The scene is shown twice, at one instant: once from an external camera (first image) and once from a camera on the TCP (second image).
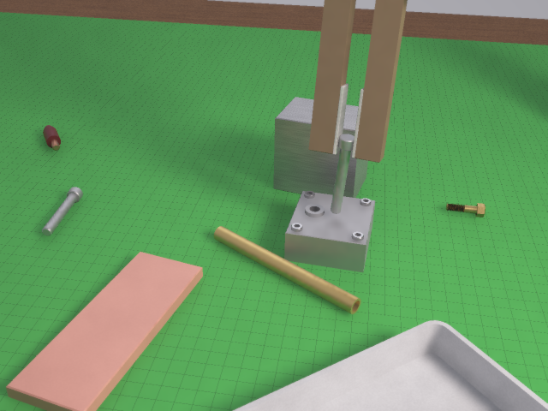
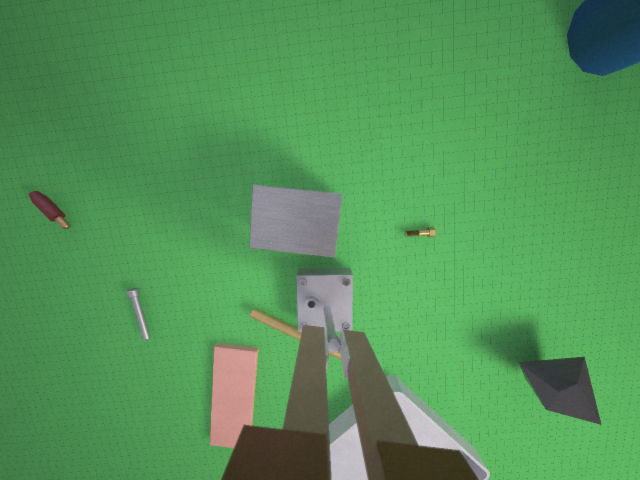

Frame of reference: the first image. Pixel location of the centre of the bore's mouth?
(314,208)
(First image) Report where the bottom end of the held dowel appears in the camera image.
(335,211)
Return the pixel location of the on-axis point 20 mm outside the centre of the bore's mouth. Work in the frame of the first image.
(316,179)
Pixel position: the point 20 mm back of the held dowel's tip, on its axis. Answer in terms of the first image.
(340,182)
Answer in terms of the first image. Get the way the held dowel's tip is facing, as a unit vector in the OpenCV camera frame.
[-0.09, 0.84, 0.54]
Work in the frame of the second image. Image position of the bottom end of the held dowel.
(327,308)
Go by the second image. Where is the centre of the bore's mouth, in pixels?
(311,304)
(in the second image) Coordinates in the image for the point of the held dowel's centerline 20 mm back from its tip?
(329,321)
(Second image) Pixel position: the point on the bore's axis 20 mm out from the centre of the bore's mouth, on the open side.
(309,316)
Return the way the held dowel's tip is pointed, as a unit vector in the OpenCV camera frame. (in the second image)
[-0.05, -0.19, 0.98]
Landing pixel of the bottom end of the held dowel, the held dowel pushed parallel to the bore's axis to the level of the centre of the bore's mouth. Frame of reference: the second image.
(327,307)
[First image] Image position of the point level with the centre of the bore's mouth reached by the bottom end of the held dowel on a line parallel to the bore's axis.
(335,214)
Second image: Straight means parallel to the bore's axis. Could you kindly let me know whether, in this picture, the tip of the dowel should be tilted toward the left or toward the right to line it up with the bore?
The tip should be tilted toward the right.
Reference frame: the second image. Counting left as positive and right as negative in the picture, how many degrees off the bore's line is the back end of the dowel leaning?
-4.2°
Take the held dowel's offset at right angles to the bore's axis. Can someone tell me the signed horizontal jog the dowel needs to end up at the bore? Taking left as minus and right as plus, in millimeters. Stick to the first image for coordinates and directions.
-12.1 mm
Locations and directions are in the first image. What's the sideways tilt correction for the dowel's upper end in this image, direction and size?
Left, 4.0°
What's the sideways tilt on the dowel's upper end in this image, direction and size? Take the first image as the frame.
Right, 4.0°
